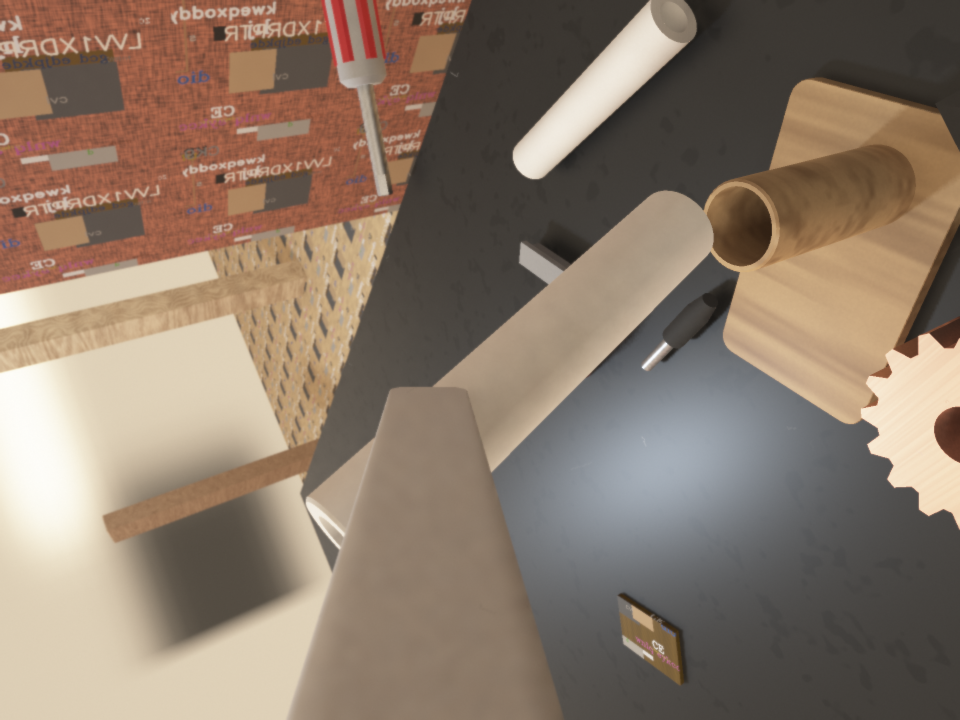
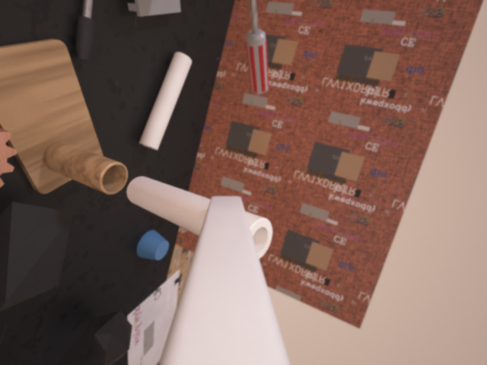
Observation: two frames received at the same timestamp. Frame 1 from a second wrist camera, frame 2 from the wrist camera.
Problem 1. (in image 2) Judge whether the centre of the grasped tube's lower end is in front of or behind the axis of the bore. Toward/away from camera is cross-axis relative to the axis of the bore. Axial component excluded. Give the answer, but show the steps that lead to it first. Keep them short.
Image 2: tip at (140, 190), bore at (115, 178)
Image 1: tip at (676, 227), bore at (737, 226)
Let g be the gap along the axis, d the offset away from image 2's camera, and s the offset downward in image 2
s ≈ 0.7 mm
In image 2 it looks 12.9 mm out along the axis: 0.72 g + 0.69 d = 12.9
In image 1 it looks -2.9 mm across the axis (down is positive): -1.0 d - 0.07 s = -2.9
Solving: g = 15.2 mm, d = 2.9 mm
So: behind
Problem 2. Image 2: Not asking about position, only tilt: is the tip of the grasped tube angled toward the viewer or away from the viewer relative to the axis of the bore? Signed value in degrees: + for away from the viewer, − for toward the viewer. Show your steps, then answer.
If it were straight, the grasped tube would be seen about 51° from end-on
It's seen about 31° from end-on
Its tail end leans 51 - 31 = 20° toward the viewer, so its tip points away from the viewer
So: 20
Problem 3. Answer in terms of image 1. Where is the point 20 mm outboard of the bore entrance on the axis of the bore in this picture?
(658, 250)
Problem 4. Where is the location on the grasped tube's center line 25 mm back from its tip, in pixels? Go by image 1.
(588, 310)
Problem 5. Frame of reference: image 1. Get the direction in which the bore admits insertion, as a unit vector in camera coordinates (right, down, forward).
[0.84, -0.29, 0.45]
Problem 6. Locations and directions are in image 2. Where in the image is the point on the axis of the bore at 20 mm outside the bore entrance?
(145, 190)
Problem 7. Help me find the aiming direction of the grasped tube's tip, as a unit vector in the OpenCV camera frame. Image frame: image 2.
[-0.75, -0.20, 0.64]
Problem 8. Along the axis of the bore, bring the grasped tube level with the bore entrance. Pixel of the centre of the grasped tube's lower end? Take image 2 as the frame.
(118, 181)
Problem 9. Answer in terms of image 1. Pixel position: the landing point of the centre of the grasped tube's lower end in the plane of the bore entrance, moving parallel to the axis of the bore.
(735, 211)
